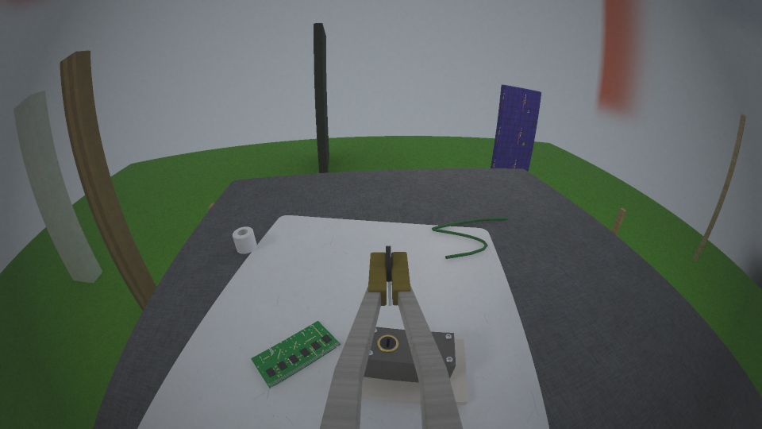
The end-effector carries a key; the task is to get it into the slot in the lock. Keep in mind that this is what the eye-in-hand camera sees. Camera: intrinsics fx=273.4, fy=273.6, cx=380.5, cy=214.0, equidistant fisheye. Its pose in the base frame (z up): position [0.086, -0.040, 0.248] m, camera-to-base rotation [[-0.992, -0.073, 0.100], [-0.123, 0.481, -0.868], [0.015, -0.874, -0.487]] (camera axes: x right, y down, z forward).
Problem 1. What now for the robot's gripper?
Swing the key's top 4° right and 5° toward the camera, pivoting on its tip. Turn it 7° clockwise, as seen from its top. Move the key 0.9 cm away from the camera. Then push it straight in.

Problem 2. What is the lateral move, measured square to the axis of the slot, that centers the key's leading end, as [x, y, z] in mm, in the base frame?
[0.5, -8.8, 0.0]

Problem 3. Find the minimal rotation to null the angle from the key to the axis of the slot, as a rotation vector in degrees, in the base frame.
[-5, -4, 0]
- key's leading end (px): (390, 304)
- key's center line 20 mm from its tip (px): (389, 281)
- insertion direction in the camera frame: [-0.02, 0.87, 0.49]
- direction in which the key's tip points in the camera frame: [0.04, 0.92, 0.40]
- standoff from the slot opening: 6.1 cm
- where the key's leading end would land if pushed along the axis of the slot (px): (387, 351)
